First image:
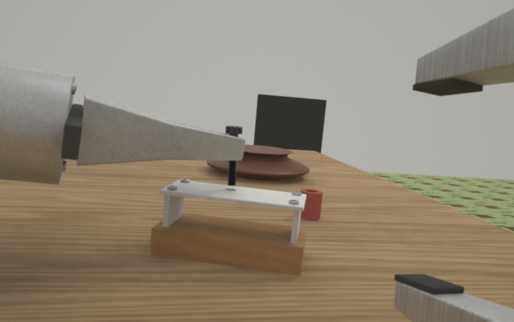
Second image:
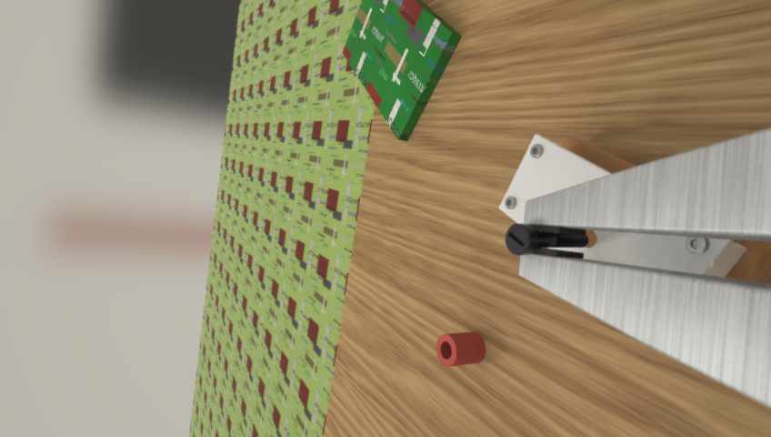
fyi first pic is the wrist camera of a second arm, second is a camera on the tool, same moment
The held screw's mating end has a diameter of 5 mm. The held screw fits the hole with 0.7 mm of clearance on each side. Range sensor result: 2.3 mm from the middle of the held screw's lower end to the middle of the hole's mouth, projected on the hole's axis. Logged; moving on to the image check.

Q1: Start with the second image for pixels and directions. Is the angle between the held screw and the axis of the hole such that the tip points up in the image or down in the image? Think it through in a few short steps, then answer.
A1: Tip at [582, 240]
30 mm back along its center line: [523, 239]
If it were straight, that would be at [521, 235]
The difference has a component of 4.1 px down in the image
At about 3.3 px/mm, that's 4.1 / 3.3 = 1.2 mm
Its back end leans asin(1.2 / 30) = 2° that way, so its tip points up in the image
Answer: Up

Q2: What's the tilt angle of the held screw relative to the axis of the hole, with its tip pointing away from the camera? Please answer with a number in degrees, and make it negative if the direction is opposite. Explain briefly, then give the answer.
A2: If it were straight, the held screw would be seen about 34° from end-on
It's seen about 33° from end-on
Its back end leans 34 - 33 = 1° toward the camera, so its tip points away from the camera
Answer: +1

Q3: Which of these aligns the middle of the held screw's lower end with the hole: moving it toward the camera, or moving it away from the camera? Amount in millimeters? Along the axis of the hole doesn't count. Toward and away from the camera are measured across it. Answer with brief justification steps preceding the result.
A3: The second image: tip at [582, 240], hole at [588, 238]
The first image: tip at [231, 185], hole at [230, 189]
Let g be the gap along the axis, d the offset away from the second image's camera, and s the offset downward in the second image
s ≈ 0.7 mm
In the second image it looks 1.8 mm out along the axis: 0.55 g + 0.83 d = 1.8
In the first image it looks 2.4 mm out along the axis: 0.98 g + 0.06 d + 0.19 s = 2.4
Solving: g = 2.3 mm, d = 0.7 mm
Answer: Toward, 0.7 mm
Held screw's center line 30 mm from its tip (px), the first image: [233, 132]
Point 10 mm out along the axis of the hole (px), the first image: [231, 172]
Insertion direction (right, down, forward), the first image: [-0.09, 0.99, 0.14]
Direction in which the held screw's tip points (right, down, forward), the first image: [-0.05, 0.99, 0.11]
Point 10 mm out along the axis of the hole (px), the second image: [570, 237]
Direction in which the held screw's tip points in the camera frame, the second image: [0.84, 0.04, 0.54]
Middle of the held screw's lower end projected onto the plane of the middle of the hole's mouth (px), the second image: [586, 240]
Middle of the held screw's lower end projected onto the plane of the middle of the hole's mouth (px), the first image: [231, 189]

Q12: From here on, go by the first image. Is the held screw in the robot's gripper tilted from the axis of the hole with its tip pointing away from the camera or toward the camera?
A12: Toward

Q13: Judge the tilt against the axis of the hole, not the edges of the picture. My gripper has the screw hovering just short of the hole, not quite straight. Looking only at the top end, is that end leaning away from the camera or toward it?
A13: Away from the camera.
